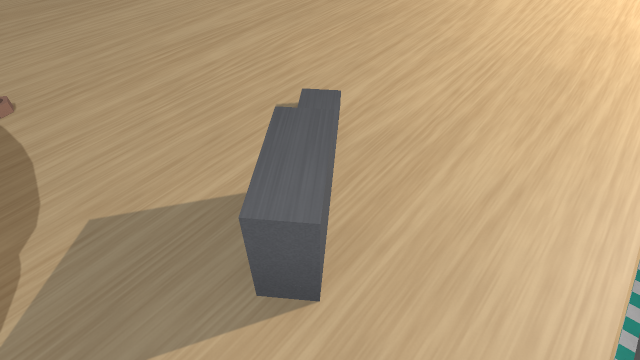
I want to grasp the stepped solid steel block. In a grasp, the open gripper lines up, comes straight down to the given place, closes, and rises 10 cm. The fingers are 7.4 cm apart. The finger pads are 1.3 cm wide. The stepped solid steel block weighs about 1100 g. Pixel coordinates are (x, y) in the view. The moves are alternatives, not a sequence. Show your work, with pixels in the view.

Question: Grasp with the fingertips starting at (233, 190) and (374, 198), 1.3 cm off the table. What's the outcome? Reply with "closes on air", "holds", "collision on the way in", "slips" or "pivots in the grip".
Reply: Way in: clear.
The fingers overlap it by 4.2 cm from their tips.
Width at the pads: 2.8 cm
Once gripped, the pads press on it head-on.
Weight: about 1100 g
Center of mass: (301, 181), 0.1 cm horizontally from the middle of where it's gripped
The pads can hold that.
Answer: holds

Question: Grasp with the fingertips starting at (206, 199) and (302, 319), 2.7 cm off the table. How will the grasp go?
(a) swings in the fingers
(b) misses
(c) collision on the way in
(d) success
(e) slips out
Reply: Way in: clear.
The fingers overlap it by 2.8 cm from their tips.
They meet a corner or a slope.
That's too steep for friction to hold.
Answer: e
